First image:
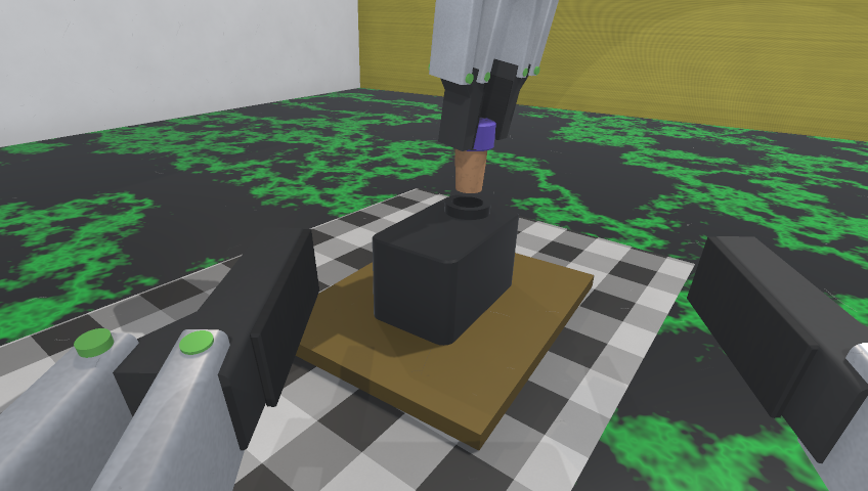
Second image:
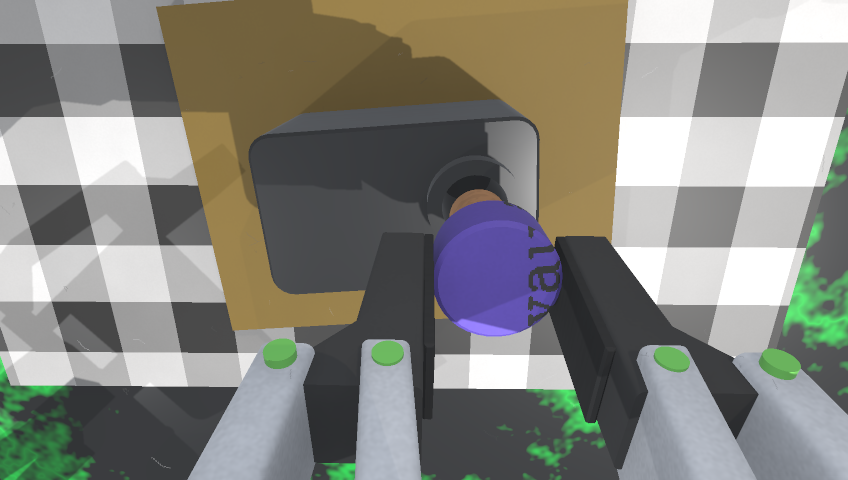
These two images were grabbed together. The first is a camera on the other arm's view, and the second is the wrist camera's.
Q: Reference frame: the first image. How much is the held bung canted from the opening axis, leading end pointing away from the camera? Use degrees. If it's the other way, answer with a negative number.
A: 0
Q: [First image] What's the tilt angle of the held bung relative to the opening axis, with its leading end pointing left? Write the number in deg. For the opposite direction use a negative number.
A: 0
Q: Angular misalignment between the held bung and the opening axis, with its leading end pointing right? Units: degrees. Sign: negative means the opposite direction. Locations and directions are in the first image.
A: 0
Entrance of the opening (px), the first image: [467, 201]
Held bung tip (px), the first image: [468, 189]
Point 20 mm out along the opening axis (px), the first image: [469, 170]
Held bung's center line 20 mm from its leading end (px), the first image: [470, 156]
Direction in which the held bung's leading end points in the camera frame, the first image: [-0.03, 0.92, 0.40]
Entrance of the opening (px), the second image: [475, 207]
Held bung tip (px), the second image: [477, 216]
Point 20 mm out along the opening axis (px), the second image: [482, 231]
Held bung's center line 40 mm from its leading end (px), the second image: [497, 281]
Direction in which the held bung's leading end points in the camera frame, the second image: [0.01, -0.36, 0.93]
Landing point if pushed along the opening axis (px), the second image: [475, 207]
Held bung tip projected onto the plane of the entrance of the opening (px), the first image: [467, 201]
